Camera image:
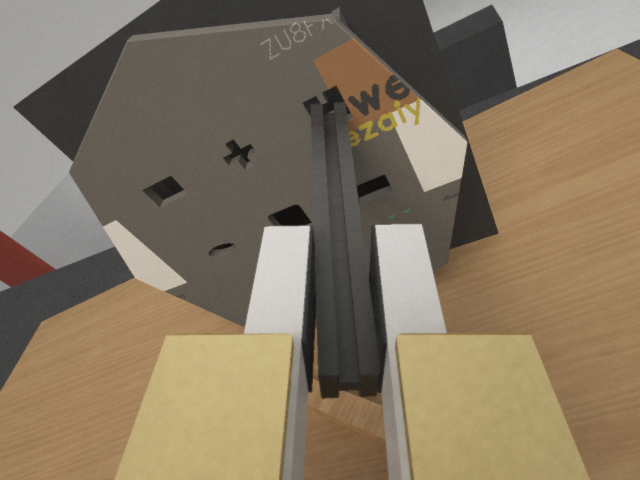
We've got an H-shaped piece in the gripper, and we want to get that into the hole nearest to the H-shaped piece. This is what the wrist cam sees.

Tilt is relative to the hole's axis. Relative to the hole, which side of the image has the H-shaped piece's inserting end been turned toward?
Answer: Left
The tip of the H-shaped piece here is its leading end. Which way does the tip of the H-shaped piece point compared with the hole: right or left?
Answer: Left
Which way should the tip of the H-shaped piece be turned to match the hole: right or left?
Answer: Right
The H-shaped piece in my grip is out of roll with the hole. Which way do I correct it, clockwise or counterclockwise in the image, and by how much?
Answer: Counterclockwise, by 26°.
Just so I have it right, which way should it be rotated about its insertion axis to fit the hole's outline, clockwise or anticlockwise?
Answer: Anticlockwise
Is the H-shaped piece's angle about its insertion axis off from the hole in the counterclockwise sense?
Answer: No.
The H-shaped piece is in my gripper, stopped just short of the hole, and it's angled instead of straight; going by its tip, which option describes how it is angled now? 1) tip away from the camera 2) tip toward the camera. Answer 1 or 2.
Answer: 2
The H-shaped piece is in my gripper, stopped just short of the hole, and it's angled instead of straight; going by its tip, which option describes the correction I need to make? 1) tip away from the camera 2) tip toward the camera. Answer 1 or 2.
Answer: 1
